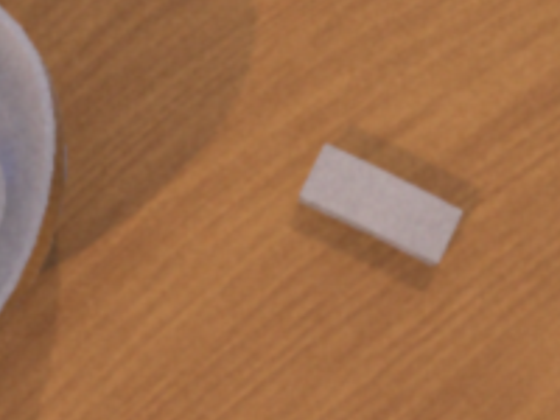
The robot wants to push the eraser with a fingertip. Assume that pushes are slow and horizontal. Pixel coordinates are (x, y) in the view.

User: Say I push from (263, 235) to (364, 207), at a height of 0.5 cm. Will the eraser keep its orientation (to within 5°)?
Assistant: No.
